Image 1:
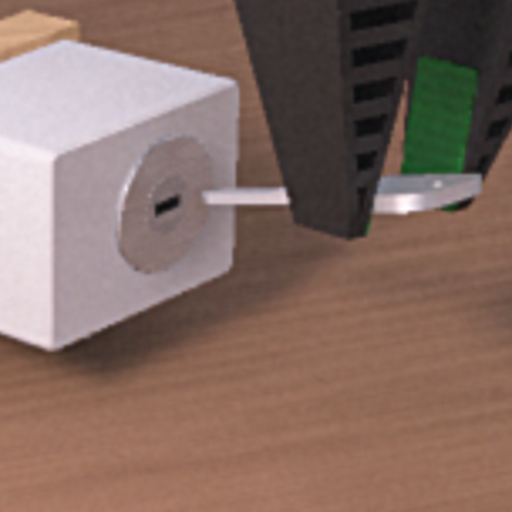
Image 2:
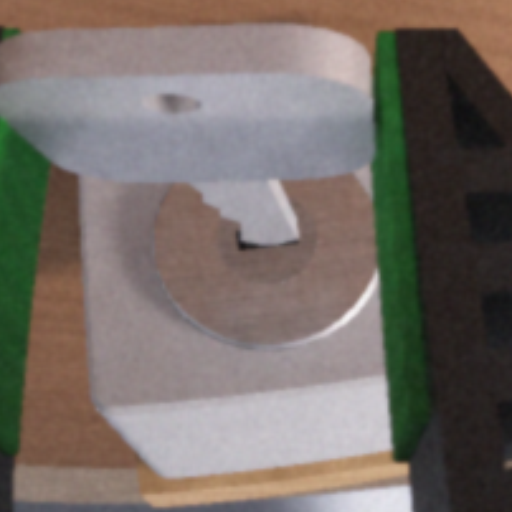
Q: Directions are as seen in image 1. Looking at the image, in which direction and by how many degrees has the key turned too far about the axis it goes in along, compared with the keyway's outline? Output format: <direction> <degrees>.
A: clockwise 7
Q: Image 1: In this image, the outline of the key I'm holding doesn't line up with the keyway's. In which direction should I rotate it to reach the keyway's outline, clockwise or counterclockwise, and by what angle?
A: Counterclockwise, 7°.
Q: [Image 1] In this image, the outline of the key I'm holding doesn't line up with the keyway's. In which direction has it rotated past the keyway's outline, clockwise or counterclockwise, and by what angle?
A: Clockwise, 7°.
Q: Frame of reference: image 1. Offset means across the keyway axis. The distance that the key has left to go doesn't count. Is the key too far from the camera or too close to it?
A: Too close to the camera, by 2 mm.
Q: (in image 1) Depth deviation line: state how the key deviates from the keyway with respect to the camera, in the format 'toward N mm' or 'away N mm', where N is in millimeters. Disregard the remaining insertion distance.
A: toward 2 mm
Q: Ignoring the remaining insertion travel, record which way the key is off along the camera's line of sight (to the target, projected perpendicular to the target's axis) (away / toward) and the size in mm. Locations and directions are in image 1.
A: Toward, 2 mm
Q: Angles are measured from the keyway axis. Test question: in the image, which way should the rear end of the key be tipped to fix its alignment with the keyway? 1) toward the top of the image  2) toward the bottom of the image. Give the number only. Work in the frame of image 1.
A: 2
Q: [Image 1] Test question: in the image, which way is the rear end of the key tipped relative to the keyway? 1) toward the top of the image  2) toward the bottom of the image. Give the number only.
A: 1
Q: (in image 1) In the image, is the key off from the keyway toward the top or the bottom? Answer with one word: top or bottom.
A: top
